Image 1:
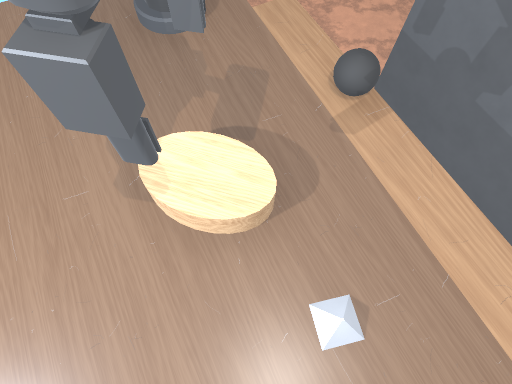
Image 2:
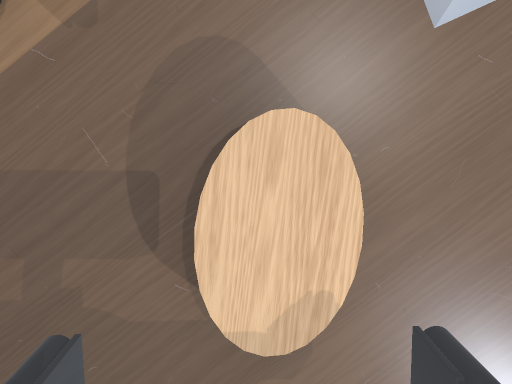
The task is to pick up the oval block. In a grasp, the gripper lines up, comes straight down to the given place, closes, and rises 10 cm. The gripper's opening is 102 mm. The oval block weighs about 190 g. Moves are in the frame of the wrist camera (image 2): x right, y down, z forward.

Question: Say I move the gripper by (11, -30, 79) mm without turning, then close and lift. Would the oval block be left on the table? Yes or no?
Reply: Yes

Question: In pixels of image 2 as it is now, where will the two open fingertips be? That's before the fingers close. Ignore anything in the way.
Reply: (168, 243) and (379, 239)
